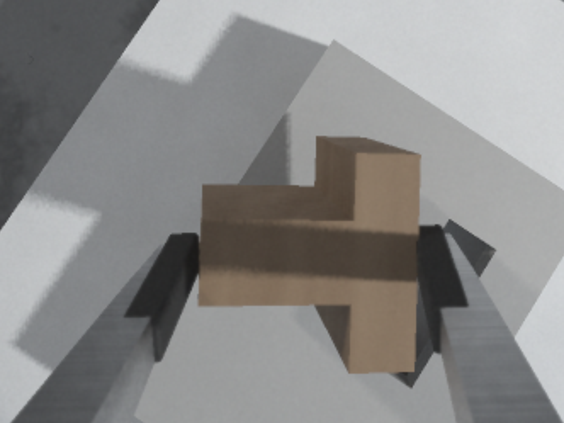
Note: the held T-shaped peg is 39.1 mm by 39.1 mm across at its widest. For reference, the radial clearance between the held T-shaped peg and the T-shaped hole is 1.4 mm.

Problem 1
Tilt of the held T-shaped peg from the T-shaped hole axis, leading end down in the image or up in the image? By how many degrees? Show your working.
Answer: Leading end at [282, 216]
30 mm back along its center line: [298, 241]
If it were straight, that would be at [278, 235]
The difference has a component of 6.9 px down in the image
At about 5.04 px/mm, that's 6.9 / 5.04 = 1.4 mm
Its back end leans asin(1.4 / 30) = 3° that way, so its leading end points up in the image
Answer: up, 3 degrees
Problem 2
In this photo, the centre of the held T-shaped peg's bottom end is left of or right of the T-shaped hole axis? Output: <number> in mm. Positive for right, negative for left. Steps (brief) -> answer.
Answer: Leading end at [282, 216], T-shaped hole at [387, 274]
Gap along the axis ≈ 15.1 mm
Pushed straight in, it lands at [284, 209]
Its miss has a component of 102.5 px left
Scale that way ≈ 3.82 px/mm
Offset = 102.5 / 3.82 = 26.8 mm
Answer: -26.8
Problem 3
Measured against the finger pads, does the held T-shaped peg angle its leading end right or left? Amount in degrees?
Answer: left, 11 degrees
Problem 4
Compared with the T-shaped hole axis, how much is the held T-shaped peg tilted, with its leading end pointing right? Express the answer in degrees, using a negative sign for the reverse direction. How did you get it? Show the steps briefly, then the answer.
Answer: Leading end at [282, 216]
30 mm back along its center line: [298, 241]
If it were straight, that would be at [278, 235]
The difference has a component of 20.1 px right
At about 4.96 px/mm, that's 20.1 / 4.96 = 4.1 mm
Its back end leans asin(4.1 / 30) = 8° that way, so its leading end points left
Answer: -8
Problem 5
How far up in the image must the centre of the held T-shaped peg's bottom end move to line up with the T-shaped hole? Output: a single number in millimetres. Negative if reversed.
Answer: -16.8
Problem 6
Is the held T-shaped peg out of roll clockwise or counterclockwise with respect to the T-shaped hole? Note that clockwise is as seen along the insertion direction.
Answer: counterclockwise
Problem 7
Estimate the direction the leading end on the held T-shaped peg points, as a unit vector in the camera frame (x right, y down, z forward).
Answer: [-0.17, 0.04, 0.98]
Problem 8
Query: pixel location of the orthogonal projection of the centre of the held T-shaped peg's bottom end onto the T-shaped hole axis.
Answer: [394, 286]
